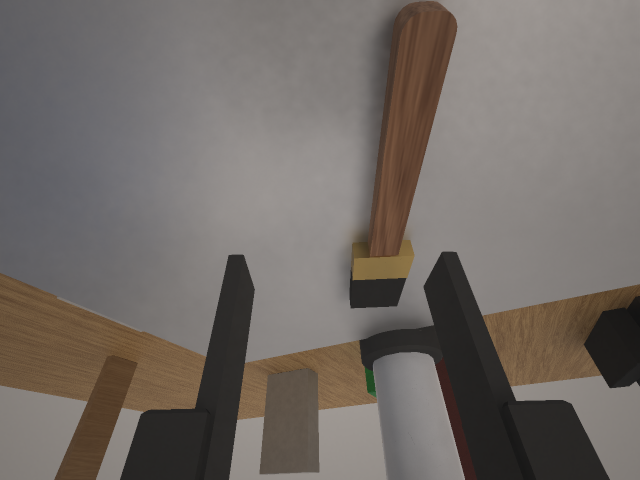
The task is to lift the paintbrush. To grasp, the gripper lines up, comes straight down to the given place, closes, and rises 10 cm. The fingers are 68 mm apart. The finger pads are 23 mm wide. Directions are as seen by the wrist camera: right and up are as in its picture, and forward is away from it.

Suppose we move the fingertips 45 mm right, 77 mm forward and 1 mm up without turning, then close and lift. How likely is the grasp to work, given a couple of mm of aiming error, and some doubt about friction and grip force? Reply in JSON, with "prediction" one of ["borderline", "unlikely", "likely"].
{"prediction": "borderline"}
